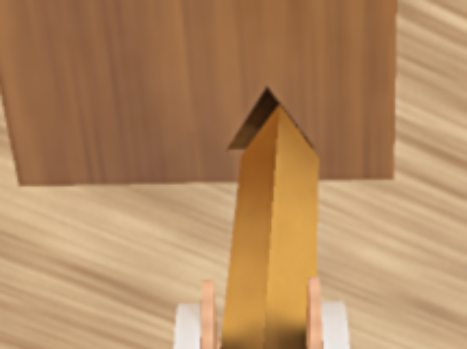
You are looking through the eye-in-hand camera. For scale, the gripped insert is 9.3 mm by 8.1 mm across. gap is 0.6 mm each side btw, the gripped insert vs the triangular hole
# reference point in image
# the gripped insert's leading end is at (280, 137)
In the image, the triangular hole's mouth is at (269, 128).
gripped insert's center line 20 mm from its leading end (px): (271, 263)
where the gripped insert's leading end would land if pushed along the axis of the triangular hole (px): (281, 93)
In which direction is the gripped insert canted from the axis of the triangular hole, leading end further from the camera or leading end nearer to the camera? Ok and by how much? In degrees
4° nearer
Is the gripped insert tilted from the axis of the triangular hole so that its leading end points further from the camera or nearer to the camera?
nearer
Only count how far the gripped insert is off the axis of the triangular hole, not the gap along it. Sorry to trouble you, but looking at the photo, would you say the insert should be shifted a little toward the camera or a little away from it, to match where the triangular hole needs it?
away
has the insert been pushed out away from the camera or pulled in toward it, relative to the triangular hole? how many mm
pulled in toward the camera, 5.4 mm
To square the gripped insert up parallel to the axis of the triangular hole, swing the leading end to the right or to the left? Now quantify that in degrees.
1° left
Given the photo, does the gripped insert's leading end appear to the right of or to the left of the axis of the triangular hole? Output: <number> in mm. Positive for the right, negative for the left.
1.4
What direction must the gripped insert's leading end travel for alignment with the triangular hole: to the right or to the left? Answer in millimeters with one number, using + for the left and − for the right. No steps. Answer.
1.4
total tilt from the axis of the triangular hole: 4°
